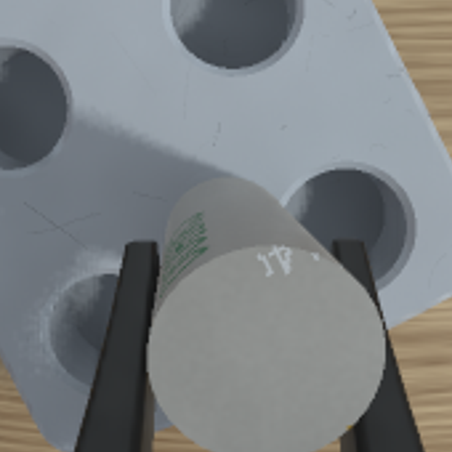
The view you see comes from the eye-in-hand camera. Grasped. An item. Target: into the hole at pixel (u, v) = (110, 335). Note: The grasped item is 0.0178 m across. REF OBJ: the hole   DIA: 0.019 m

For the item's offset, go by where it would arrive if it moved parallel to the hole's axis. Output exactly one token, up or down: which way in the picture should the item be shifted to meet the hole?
down

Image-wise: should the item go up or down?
Down

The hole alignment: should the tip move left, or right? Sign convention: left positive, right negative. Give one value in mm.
17.2

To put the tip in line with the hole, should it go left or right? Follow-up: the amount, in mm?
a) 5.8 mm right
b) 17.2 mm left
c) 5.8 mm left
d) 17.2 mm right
b

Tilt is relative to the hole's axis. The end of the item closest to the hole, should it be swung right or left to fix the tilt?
It should be swung right.

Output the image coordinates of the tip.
(227, 236)

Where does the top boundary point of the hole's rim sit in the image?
(109, 275)

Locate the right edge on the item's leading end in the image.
(289, 235)

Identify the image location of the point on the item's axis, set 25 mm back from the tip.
(238, 268)

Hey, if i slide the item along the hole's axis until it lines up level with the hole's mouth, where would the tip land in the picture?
(227, 235)
